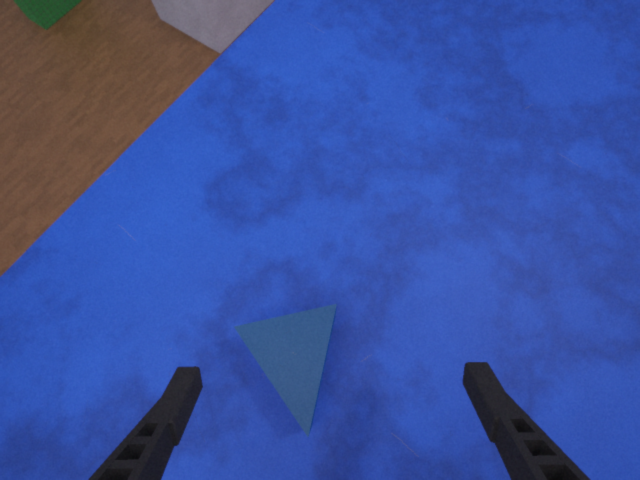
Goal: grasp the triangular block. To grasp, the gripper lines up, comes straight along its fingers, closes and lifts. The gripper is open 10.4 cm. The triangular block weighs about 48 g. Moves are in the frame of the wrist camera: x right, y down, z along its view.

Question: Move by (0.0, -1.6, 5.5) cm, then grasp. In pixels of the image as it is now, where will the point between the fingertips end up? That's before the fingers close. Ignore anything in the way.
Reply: (328, 309)

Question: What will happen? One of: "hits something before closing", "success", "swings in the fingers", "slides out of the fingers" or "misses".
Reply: success
